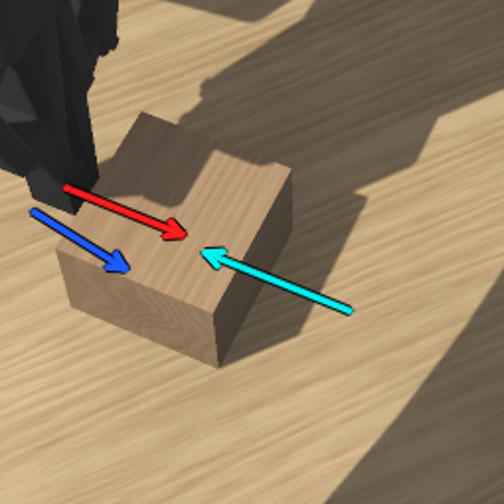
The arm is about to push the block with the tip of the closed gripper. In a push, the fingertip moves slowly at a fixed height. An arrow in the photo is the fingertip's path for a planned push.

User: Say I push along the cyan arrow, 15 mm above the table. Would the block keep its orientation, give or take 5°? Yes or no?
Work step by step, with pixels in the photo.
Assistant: The push goes from [349, 310] to [205, 252].
In the photo, it goes mostly left.
The center of mass is at [179, 238]. Projected to the push's height, it's at [180, 244].
The push's line passes through the center of mass.
Pushing left, through the center of mass, slides it with almost no turn.
Answer: Yes
